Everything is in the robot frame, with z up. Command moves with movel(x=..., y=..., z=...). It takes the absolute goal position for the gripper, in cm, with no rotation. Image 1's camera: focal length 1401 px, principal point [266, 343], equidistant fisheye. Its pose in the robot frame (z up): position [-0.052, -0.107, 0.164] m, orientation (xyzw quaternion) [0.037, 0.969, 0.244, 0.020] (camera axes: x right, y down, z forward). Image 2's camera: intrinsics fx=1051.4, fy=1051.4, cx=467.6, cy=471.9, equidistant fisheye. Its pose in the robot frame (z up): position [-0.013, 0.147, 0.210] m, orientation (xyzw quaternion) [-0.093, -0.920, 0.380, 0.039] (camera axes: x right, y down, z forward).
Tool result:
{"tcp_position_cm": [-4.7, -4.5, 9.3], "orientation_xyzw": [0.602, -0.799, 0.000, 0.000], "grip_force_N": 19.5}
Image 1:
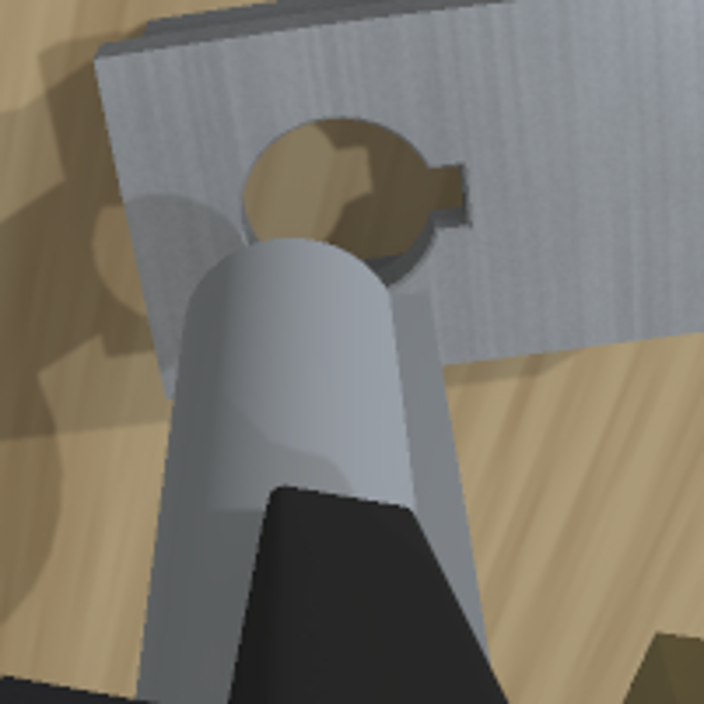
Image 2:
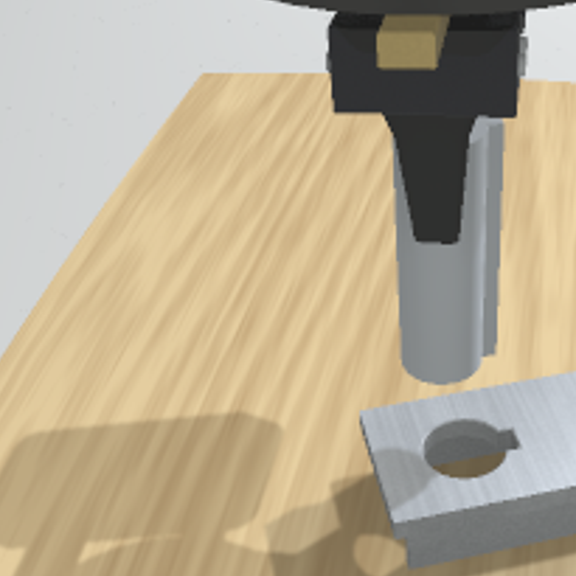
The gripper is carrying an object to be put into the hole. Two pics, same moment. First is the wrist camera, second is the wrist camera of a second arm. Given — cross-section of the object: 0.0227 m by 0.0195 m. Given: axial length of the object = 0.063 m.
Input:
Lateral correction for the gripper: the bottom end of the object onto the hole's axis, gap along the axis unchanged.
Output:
movel(x=-5.2, y=-4.4, z=9.3)
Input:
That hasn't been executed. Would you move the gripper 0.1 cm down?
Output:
movel(x=-4.7, y=-4.5, z=9.2)
